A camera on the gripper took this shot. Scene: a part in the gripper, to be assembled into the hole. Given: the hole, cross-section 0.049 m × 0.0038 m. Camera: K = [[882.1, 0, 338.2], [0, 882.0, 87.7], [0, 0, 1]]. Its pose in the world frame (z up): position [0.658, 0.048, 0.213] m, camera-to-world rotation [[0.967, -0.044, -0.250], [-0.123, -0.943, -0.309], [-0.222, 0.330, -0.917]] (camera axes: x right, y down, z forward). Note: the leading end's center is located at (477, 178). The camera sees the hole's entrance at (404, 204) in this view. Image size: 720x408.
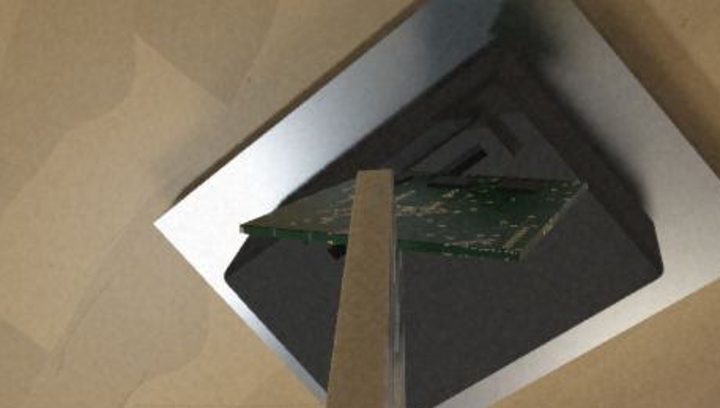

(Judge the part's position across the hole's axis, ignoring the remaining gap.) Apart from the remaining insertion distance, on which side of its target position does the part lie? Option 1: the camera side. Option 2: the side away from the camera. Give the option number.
1
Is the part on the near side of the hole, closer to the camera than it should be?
Yes
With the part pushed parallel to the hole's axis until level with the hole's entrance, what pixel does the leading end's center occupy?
(481, 155)
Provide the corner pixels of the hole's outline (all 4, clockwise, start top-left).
(326, 249), (478, 143), (488, 155), (336, 260)
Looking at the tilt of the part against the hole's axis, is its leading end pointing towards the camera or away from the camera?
Away
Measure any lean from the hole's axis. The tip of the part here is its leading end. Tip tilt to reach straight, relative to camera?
12° toward the camera.
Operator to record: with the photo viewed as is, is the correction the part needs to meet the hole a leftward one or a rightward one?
Leftward
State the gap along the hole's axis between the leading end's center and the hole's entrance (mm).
12.7
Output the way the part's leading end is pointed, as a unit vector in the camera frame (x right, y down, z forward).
[0.41, -0.06, 0.91]
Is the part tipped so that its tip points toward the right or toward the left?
Its tip points toward the right.
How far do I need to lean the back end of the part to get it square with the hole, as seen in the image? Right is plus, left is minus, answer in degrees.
14°
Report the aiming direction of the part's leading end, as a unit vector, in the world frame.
[0.17, -0.27, -0.95]
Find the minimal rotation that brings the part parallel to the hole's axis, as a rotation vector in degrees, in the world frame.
[16, 10, 0]
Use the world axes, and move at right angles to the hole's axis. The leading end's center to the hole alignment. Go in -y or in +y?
-y
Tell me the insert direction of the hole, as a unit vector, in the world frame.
[0.00, 0.00, -1.00]
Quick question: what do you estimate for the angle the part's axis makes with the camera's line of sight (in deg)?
18
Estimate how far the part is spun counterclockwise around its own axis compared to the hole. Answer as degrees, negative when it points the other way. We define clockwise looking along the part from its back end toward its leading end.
-37
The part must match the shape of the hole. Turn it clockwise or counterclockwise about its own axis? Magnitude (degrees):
37 deg counterclockwise
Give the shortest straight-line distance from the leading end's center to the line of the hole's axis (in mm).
23.2
